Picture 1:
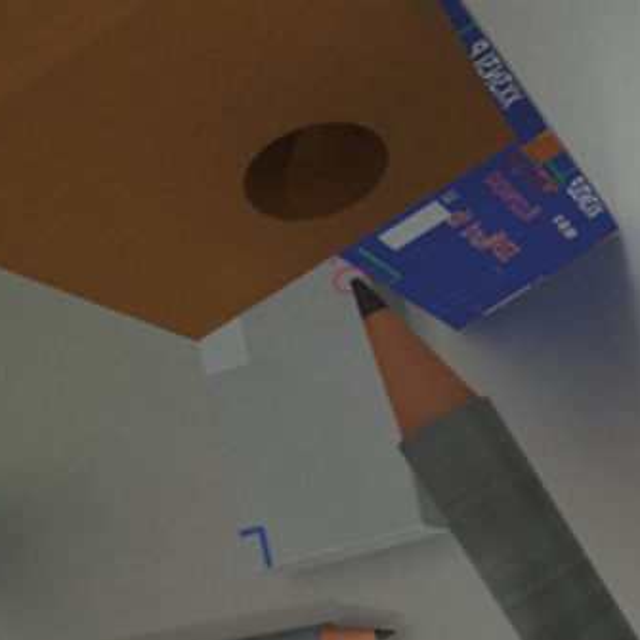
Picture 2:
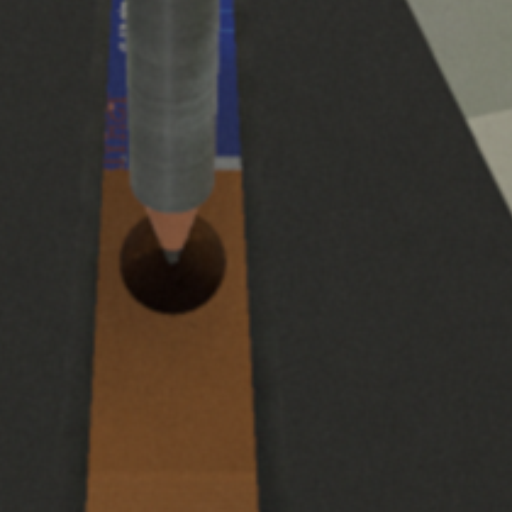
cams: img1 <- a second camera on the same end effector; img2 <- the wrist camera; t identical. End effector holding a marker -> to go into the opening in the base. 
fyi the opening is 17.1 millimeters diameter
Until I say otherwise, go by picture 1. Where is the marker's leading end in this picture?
(354, 279)

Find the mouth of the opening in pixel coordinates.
(318, 173)

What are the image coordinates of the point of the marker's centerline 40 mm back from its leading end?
(549, 590)

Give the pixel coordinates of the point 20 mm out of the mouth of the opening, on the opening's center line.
(395, 317)

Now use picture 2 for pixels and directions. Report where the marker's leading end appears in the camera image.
(172, 259)

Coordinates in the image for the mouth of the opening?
(172, 260)

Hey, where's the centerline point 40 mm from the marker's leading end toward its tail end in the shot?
(172, 63)

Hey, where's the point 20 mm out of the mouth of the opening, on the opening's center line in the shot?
(172, 205)

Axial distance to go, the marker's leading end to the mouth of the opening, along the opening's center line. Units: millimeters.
17.6 mm

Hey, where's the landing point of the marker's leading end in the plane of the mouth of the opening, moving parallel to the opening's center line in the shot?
(172, 305)

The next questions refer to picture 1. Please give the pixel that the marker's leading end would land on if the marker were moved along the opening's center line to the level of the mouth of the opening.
(282, 146)

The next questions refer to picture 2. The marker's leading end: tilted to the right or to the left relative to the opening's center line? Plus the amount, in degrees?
0.0 degrees

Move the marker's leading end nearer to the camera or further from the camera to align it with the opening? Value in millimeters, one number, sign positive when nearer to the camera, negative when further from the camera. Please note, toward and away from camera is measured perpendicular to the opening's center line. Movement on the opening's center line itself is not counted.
-7.1

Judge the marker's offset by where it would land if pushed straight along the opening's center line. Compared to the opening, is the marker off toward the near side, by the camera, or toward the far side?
Toward the near side, 7.1 mm.

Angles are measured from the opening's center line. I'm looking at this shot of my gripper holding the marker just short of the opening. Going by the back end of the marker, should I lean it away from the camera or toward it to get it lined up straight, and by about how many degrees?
Toward the camera, 13.1°

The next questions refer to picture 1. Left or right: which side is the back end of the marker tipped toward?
Right

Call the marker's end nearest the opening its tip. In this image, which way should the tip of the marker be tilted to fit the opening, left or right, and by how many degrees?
Right, 3.9 degrees

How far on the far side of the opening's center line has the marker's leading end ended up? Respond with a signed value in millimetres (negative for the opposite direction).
-6.8

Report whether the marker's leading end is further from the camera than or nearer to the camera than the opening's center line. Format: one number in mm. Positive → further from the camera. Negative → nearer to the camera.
-6.8
